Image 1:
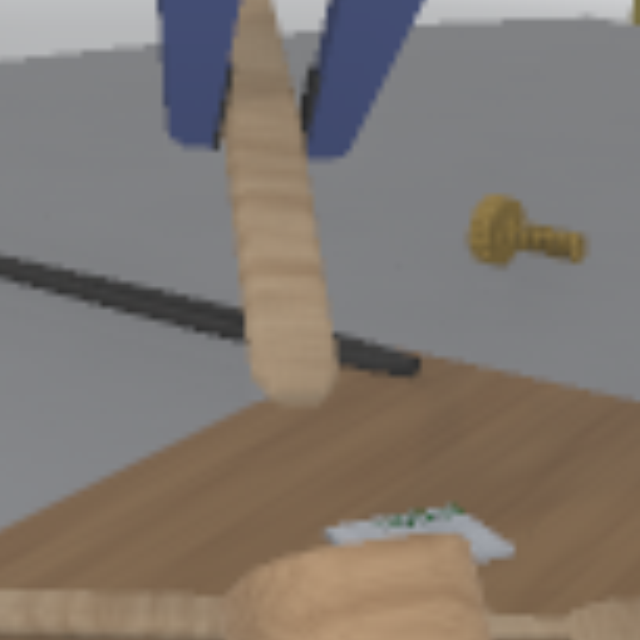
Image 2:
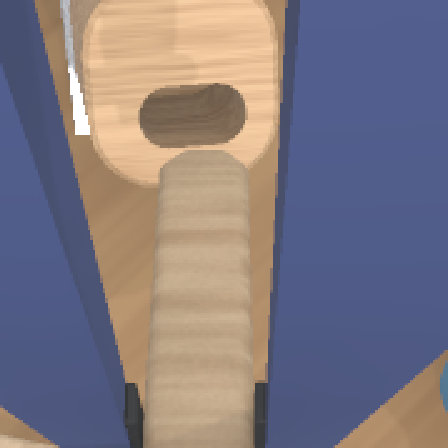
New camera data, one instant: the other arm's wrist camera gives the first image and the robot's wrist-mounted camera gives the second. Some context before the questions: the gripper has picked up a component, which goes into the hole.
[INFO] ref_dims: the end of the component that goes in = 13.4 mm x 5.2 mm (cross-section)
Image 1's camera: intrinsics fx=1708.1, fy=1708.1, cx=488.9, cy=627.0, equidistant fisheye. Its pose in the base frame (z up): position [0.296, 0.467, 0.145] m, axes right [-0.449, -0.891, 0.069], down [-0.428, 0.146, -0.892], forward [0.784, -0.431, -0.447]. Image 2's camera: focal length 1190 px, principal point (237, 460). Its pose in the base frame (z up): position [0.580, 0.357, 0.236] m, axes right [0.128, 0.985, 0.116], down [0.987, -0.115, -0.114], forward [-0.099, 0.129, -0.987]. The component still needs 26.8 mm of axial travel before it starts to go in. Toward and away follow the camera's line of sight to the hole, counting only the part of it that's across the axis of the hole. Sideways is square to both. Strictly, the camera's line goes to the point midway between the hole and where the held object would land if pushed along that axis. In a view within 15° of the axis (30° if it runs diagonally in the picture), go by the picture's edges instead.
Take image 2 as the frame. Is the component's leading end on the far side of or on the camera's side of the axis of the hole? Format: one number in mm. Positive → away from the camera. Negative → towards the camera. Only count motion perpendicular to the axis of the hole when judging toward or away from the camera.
-1
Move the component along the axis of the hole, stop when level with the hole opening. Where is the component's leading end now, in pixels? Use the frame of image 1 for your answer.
(335, 574)
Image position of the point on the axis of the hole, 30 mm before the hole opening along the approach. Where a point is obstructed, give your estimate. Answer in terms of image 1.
(280, 380)
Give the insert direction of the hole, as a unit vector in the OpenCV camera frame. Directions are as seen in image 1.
[0.22, 0.97, -0.13]
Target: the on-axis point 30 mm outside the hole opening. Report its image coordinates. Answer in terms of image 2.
(220, 169)
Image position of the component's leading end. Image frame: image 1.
(298, 397)
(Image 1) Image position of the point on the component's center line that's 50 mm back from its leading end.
(265, 149)
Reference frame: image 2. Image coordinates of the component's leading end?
(204, 159)
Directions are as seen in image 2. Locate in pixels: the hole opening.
(193, 116)
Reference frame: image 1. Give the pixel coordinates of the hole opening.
(321, 577)
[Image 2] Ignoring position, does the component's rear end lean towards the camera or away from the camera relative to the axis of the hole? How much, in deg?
away, 11°
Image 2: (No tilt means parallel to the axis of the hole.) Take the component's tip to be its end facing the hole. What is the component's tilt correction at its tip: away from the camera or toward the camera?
The tip needs 11° away from the camera.
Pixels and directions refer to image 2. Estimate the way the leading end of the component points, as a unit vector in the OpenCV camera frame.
[-0.01, -0.74, 0.67]
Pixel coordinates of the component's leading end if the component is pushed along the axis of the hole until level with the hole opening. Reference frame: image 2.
(181, 112)
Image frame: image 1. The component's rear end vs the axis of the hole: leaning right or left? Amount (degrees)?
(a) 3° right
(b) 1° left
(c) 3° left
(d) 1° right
a
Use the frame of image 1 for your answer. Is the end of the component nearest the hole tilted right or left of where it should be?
left
